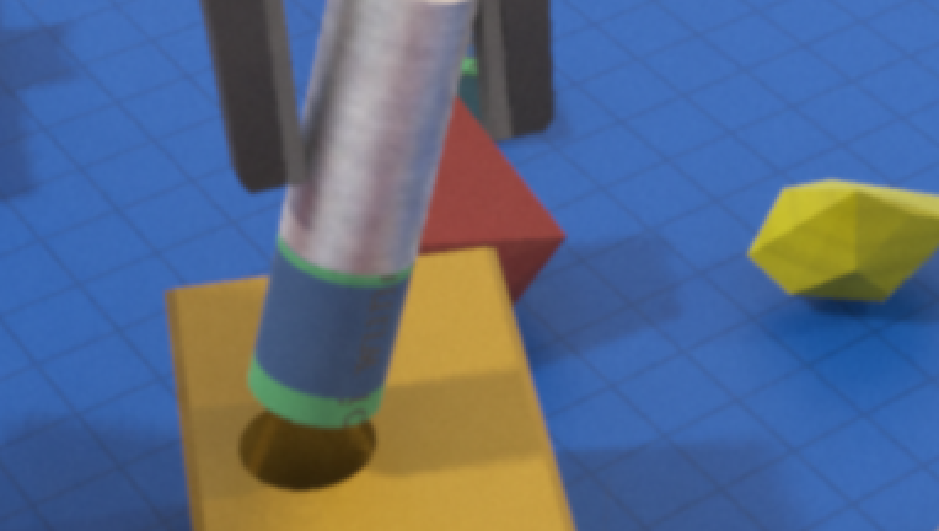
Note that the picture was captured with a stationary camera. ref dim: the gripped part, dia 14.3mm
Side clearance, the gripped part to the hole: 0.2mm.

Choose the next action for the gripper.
Tilt the gripped part's tail end 15.4 degrees to the left and 8.8 degrees toward the viewer, pivoting on its tip. Shift the gripped part 1 mm to the left and 1 mm toward the viewer. Then slide it straight in.
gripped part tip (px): x=314, y=392
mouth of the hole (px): x=307, y=443
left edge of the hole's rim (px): x=238, y=450
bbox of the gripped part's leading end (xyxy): [247, 355, 380, 430]
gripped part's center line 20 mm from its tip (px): x=351, y=230
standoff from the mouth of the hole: 6 mm
